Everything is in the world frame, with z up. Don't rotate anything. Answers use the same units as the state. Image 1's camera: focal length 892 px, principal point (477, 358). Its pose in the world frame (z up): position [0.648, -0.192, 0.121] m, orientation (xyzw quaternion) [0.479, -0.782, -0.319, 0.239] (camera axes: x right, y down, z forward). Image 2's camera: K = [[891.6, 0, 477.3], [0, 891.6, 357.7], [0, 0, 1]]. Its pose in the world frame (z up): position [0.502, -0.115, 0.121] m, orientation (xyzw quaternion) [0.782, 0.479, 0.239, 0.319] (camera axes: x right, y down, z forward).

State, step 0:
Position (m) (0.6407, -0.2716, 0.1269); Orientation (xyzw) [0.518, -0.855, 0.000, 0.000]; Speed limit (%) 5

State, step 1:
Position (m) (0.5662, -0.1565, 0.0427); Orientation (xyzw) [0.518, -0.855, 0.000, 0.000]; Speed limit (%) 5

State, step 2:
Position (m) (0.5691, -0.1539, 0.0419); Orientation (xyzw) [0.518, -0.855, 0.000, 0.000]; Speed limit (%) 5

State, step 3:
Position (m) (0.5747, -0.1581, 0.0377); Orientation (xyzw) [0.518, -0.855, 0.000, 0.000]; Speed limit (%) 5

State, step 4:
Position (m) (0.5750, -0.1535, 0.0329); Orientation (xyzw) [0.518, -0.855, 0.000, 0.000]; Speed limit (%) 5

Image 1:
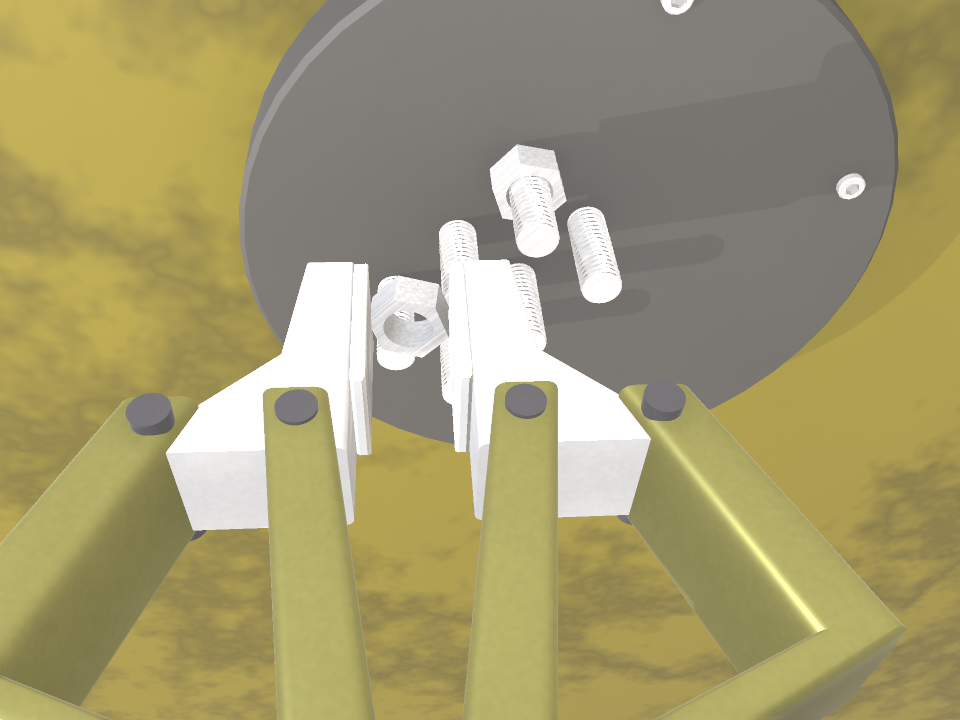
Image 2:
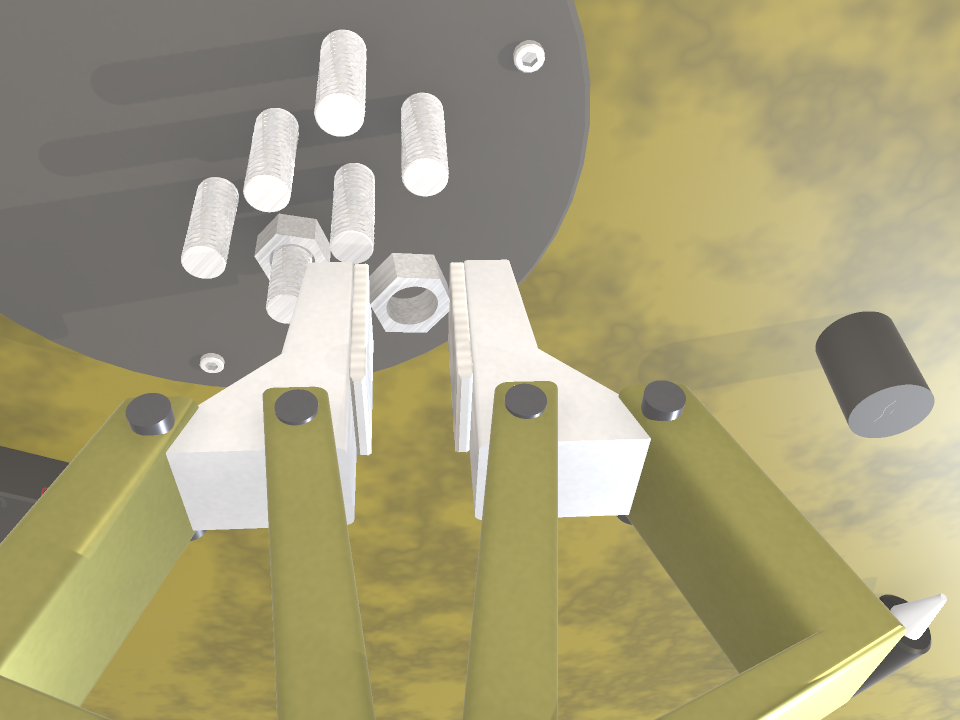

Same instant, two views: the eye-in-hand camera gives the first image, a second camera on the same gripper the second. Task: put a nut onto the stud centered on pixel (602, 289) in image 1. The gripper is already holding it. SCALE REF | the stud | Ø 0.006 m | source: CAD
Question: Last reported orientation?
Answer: [0.518, -0.855, 0.000, 0.000]
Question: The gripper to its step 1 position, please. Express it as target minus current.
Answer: (-0.0088, -0.0030, 0.0098)
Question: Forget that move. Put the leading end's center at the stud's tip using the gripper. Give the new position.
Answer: (0.5618, -0.1771, 0.0298)
